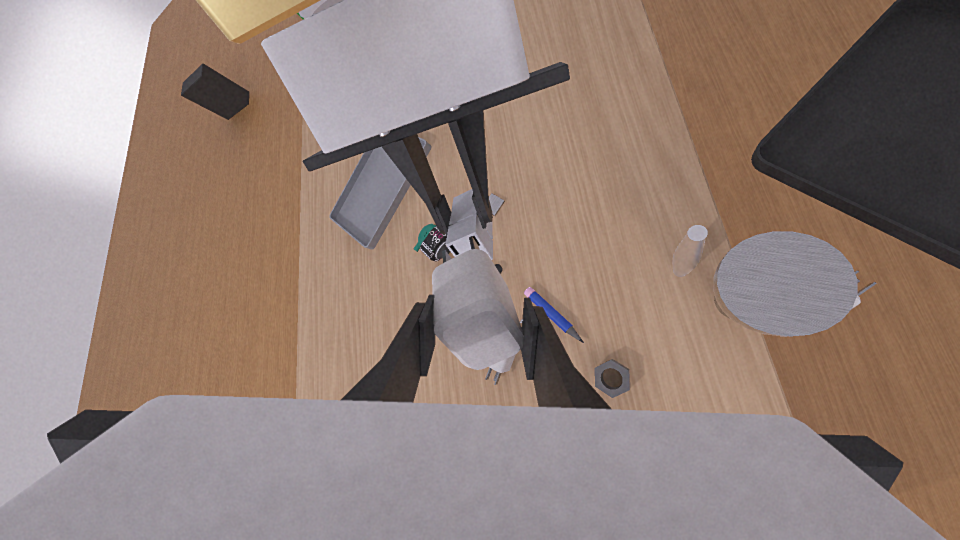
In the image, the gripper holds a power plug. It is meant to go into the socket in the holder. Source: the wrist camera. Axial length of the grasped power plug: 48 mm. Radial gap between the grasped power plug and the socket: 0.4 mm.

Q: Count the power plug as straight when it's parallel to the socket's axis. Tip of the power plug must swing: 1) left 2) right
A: 2

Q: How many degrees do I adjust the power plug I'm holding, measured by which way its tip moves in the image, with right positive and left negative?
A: 9°

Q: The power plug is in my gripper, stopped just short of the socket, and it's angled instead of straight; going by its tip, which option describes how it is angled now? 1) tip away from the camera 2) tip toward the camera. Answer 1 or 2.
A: 1

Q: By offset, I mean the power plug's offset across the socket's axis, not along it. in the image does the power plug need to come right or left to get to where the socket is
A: right

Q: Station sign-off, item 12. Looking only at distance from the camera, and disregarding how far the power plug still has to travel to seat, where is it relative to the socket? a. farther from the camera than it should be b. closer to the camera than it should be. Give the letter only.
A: b

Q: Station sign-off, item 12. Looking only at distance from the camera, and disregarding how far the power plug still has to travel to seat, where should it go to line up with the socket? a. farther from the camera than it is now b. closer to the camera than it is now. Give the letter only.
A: a
